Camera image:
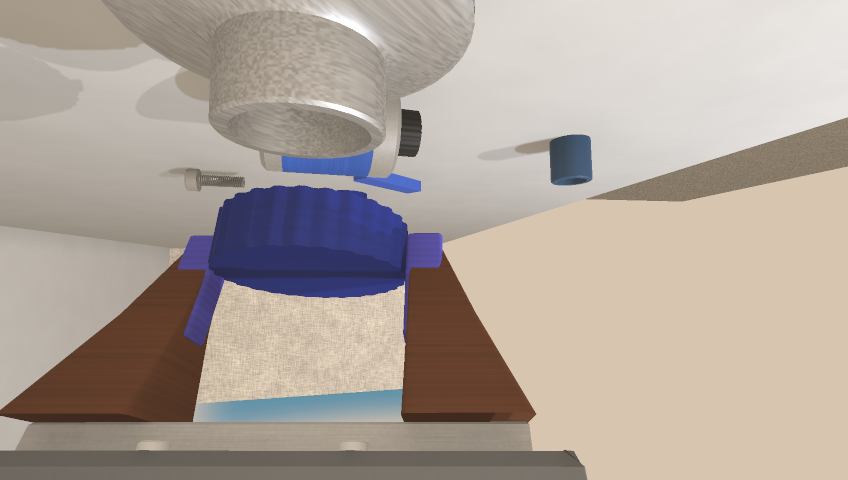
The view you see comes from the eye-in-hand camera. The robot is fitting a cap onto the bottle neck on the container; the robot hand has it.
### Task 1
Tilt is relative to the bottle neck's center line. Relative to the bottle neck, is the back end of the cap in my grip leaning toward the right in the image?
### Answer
No
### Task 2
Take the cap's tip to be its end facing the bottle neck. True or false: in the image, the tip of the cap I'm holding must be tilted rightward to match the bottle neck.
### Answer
False
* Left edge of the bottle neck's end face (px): (214,128)
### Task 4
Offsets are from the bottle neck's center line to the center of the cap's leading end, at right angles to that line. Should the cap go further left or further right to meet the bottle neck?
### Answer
left
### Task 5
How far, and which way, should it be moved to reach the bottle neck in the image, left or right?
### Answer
4 mm left
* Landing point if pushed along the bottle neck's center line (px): (319,145)
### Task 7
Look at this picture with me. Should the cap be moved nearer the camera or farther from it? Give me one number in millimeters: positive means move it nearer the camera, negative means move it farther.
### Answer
+7 mm
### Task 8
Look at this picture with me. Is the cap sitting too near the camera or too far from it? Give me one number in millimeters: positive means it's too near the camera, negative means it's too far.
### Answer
-7 mm
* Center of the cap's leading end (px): (318,228)
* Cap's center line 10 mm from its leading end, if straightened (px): (318,266)
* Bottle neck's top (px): (303,136)
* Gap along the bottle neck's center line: 23 mm
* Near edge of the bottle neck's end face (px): (301,103)
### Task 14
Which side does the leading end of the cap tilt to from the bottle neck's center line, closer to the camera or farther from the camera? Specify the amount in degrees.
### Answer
16° farther
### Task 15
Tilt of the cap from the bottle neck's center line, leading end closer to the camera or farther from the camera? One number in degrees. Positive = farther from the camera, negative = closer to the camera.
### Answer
16
